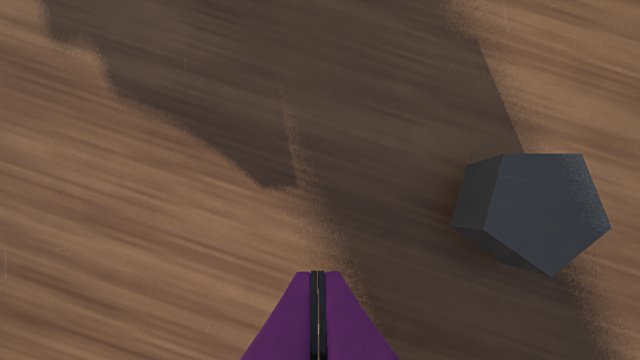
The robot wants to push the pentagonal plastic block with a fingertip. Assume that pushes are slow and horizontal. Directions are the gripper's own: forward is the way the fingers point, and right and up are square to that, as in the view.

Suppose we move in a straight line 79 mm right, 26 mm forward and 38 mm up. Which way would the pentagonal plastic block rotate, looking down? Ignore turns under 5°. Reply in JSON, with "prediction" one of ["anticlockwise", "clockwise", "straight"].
{"prediction": "clockwise"}

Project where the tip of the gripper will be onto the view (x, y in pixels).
[536, 147]

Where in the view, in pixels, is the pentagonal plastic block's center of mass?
[521, 208]

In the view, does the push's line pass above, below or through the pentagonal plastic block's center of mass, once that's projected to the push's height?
Above it

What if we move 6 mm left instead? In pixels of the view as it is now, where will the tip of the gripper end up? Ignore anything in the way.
[299, 281]

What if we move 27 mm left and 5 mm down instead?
[239, 292]
